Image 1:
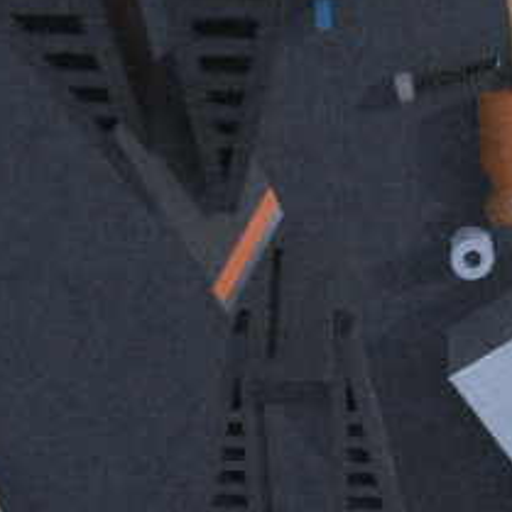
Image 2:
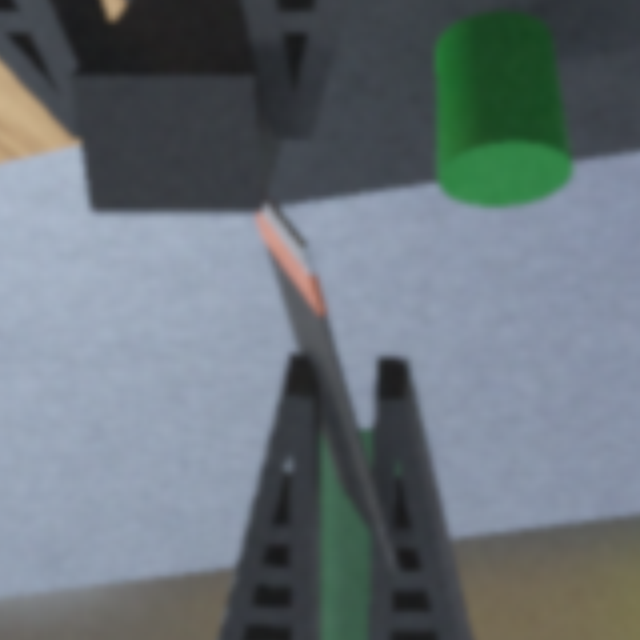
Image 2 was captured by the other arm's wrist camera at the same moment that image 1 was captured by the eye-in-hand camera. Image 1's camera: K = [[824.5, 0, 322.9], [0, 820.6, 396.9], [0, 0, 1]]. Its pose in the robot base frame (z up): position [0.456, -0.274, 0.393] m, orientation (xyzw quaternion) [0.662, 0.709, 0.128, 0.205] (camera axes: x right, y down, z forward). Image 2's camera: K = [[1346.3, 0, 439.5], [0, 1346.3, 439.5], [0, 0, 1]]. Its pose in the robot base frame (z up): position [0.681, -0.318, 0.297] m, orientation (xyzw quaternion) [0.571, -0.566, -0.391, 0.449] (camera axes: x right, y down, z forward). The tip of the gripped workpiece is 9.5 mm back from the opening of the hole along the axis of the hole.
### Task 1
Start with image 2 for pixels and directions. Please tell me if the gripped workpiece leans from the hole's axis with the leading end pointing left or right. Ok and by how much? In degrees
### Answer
11.5 degrees left

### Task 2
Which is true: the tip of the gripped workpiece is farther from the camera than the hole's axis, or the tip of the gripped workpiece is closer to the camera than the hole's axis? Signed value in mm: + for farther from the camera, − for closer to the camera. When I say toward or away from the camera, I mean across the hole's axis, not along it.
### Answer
4.4

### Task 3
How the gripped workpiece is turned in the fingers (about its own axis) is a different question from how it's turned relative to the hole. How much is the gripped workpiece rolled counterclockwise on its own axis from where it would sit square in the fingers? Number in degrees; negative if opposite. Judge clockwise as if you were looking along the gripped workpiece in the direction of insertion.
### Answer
-22.7

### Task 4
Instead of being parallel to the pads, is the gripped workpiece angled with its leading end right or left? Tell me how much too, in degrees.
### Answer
13.4 degrees left

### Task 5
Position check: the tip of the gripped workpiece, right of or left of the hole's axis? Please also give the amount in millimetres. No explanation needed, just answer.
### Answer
4.4 mm right

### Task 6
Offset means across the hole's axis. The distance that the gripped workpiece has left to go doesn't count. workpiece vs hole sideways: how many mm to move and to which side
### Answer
4.4 mm, left

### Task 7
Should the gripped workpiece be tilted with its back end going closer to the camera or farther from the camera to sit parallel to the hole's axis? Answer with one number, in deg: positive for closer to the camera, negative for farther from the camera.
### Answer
2.7

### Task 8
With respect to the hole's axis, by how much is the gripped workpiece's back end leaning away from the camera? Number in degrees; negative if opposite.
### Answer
2.7

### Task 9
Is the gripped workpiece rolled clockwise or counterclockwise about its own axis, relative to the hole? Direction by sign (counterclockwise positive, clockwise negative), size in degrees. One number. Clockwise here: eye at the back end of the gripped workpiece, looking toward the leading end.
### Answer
-22.1
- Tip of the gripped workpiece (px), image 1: (254, 262)
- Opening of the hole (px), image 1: (273, 301)
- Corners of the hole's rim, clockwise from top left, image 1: (272, 248), (281, 248), (274, 356), (265, 356)
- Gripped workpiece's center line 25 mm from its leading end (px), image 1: (216, 191)
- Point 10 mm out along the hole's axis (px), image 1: (269, 280)
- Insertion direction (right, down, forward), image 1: [0.05, 0.37, 0.93]
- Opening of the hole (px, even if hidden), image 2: (235, 152)
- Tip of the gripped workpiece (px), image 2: (274, 207)
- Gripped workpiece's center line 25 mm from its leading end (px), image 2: (319, 361)
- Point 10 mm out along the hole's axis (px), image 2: (241, 225)
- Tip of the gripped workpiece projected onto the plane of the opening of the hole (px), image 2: (269, 139)
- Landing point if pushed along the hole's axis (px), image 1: (259, 282)
